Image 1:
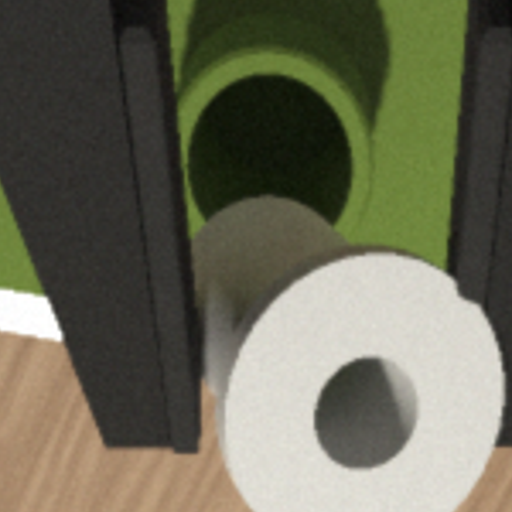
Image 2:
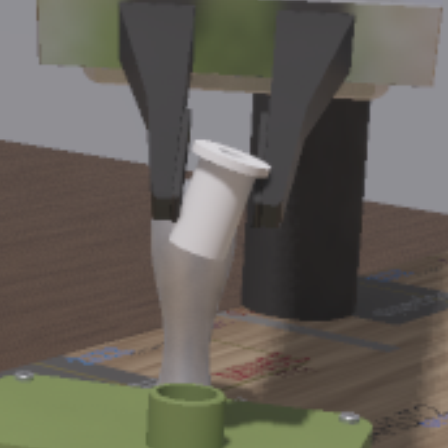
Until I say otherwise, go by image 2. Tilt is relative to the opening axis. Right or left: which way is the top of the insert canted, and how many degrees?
Right, 17 degrees

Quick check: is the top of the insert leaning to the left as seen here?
No.

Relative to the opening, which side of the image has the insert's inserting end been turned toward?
Left
